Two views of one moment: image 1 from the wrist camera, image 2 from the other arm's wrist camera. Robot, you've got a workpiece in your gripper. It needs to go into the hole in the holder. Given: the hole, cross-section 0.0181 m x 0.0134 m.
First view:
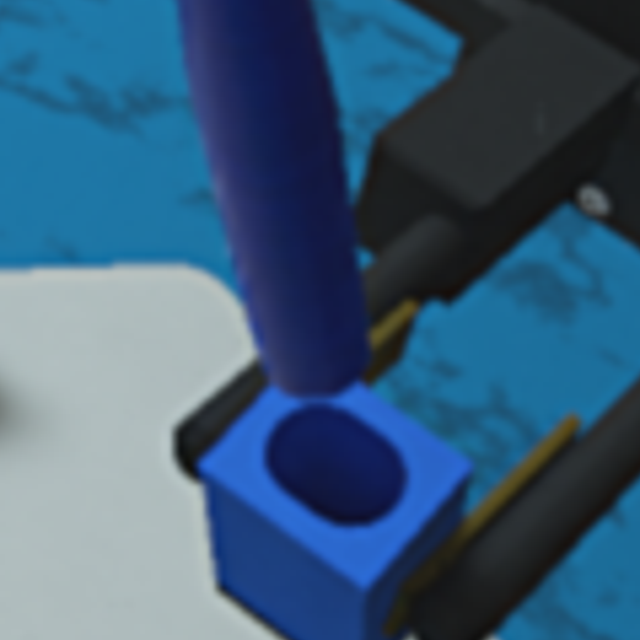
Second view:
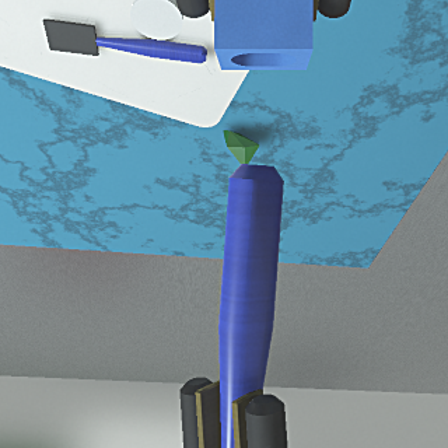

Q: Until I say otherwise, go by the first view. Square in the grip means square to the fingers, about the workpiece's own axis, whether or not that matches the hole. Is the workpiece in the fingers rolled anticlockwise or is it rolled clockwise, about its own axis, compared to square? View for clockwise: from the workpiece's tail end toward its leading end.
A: Anticlockwise
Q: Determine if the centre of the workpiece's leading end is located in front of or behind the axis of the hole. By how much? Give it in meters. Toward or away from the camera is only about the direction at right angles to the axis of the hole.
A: 0.0008 m in front
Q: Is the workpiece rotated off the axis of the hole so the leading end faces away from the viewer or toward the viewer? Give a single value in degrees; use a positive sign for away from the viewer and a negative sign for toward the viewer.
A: 0
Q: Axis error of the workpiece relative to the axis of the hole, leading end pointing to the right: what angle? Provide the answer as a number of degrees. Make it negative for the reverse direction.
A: 5
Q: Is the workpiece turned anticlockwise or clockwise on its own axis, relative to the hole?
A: Clockwise
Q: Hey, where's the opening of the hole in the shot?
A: [335, 464]
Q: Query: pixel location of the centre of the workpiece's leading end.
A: [311, 353]
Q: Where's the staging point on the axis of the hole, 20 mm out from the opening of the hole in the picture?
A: [337, 385]
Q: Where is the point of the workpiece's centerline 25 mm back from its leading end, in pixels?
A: [286, 221]
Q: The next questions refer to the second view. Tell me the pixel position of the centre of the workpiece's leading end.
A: [257, 165]
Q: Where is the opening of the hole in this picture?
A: [263, 60]
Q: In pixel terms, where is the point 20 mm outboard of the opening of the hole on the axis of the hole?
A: [263, 132]
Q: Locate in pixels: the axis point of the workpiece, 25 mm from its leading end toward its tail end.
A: [251, 254]
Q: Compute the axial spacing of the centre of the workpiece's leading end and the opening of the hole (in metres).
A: 0.0287
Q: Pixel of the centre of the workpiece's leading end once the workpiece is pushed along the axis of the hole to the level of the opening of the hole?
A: [257, 62]
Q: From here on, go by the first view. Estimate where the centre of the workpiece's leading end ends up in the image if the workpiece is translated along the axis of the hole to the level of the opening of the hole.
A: [312, 471]
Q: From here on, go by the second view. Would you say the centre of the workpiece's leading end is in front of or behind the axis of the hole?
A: Behind
